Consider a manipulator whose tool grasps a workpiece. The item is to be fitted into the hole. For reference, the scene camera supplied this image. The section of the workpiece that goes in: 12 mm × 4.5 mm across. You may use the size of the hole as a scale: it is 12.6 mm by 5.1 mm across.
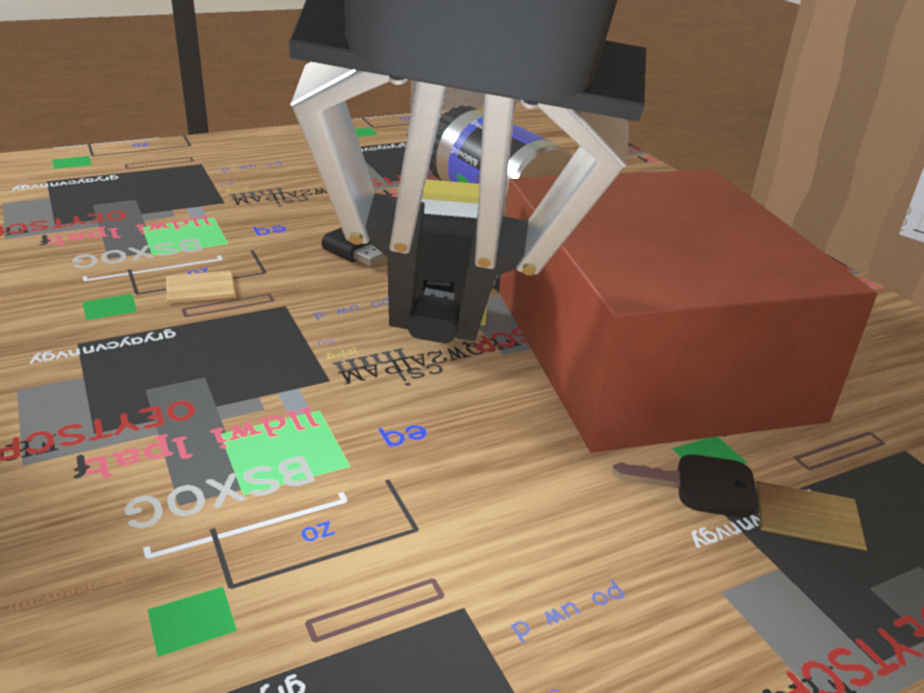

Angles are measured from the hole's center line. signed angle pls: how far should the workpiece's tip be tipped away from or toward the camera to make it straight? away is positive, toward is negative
-6.6°
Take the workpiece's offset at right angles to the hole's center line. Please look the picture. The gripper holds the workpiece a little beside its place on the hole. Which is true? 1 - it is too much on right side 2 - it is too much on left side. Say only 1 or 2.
1
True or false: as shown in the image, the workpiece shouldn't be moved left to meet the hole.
False
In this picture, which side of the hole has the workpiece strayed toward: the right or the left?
It has strayed toward the right.
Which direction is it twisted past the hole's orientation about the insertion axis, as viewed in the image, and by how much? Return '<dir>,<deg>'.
clockwise,5.8
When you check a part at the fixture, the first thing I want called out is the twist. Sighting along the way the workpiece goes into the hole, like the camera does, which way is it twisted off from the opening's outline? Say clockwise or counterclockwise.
clockwise
